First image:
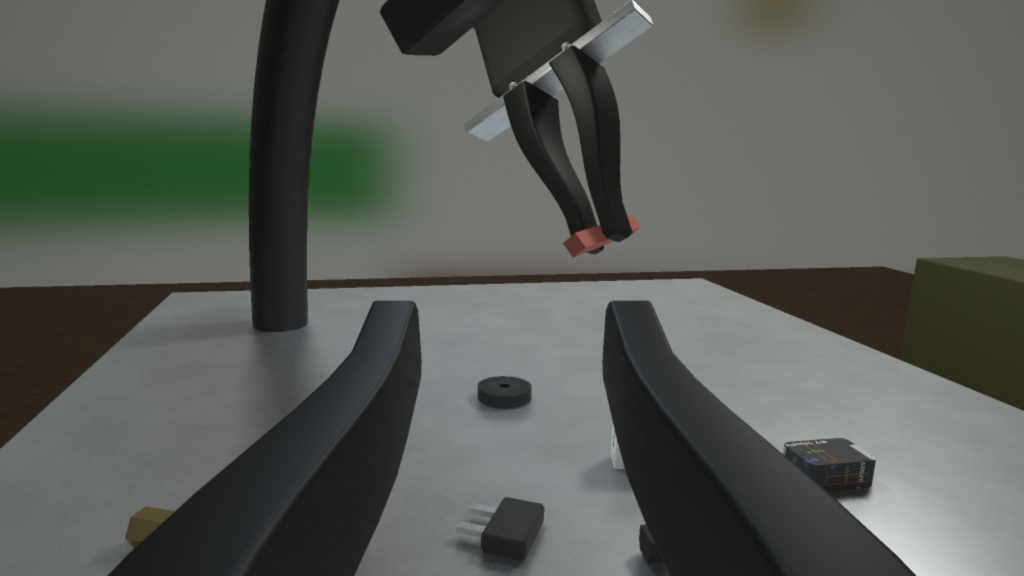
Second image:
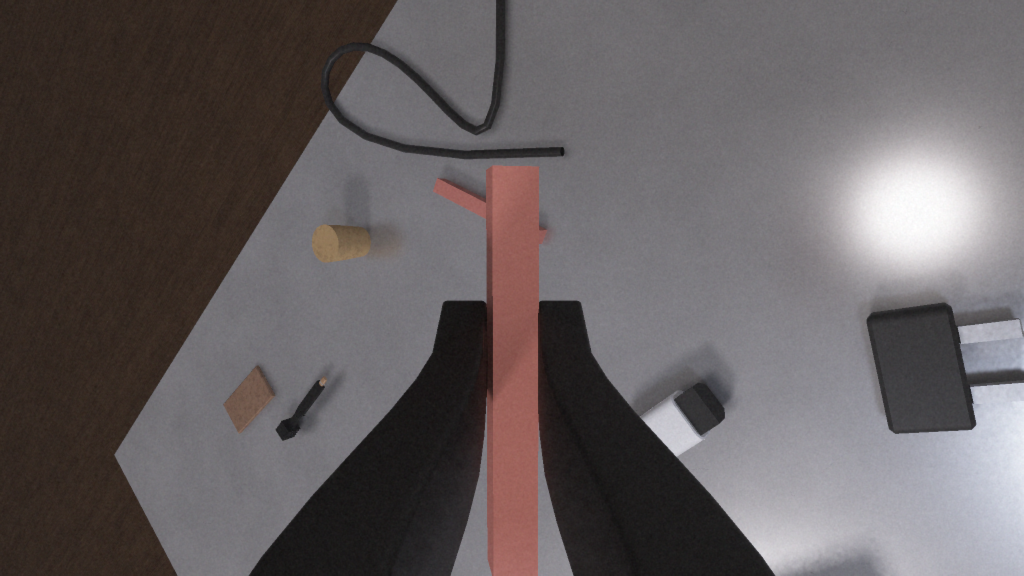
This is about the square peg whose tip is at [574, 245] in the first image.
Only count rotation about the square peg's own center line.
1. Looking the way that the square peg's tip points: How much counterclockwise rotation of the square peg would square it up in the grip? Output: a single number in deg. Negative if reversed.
10
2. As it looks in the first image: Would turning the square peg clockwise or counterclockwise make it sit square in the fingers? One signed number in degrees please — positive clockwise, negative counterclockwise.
10
